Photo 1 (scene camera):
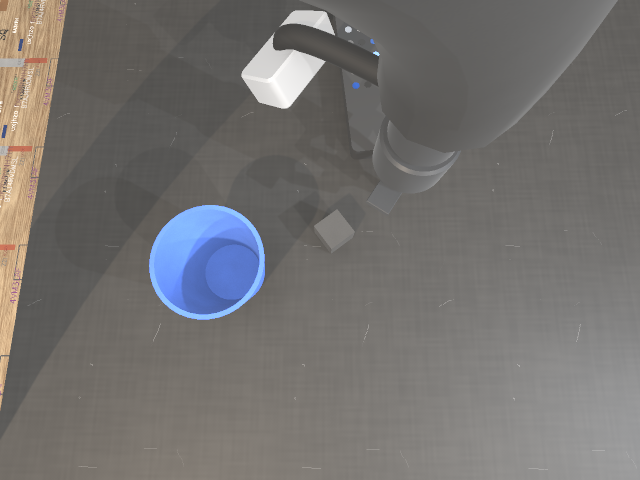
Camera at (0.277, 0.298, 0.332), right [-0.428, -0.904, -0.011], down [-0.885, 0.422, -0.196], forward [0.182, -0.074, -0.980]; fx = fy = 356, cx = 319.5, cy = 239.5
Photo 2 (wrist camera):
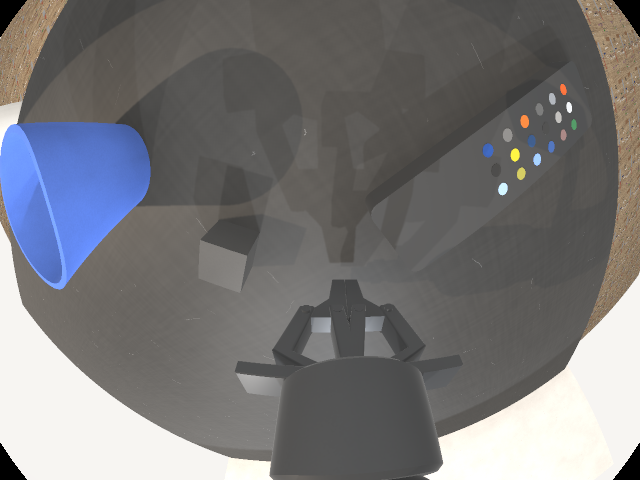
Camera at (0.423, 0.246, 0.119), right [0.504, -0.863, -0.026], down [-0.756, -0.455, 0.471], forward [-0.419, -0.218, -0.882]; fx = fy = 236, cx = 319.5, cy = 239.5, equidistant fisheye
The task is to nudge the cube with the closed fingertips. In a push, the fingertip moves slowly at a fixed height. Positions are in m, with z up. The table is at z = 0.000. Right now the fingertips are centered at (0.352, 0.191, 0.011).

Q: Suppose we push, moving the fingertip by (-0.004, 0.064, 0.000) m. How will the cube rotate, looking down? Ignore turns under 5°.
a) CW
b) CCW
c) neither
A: b

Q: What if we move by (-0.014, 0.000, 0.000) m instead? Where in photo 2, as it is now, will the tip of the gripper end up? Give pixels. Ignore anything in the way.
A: (331, 301)

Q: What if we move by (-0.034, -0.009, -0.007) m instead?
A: (327, 316)
